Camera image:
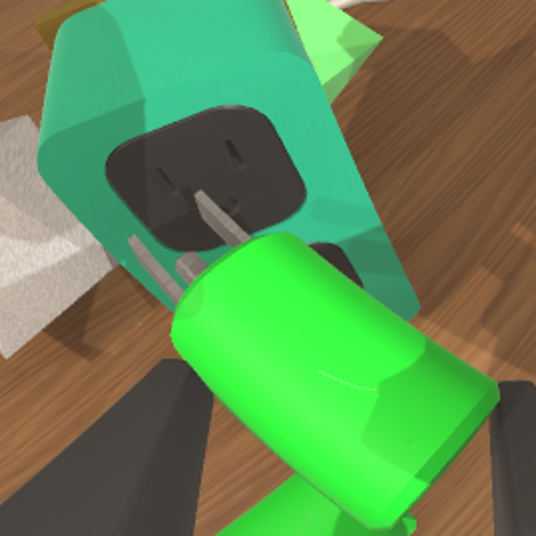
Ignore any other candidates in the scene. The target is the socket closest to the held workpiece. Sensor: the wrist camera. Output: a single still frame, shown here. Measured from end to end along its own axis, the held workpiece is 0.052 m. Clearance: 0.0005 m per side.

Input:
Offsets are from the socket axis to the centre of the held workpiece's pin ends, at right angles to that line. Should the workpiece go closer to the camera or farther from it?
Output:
Closer

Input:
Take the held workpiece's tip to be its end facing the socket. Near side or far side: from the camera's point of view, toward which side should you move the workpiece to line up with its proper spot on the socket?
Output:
Near side

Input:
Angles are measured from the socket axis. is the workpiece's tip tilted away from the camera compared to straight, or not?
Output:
no

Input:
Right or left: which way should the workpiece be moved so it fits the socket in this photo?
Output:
right

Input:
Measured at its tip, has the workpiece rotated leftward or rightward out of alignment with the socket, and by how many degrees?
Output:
Leftward, 28.1°

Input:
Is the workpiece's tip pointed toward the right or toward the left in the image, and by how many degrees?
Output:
Toward the left, 28.1°

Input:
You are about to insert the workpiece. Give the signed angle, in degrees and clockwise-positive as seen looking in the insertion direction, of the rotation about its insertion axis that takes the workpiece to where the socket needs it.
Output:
-12.5°

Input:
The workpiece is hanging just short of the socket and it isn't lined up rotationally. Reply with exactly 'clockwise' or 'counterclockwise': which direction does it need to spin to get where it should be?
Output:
counterclockwise
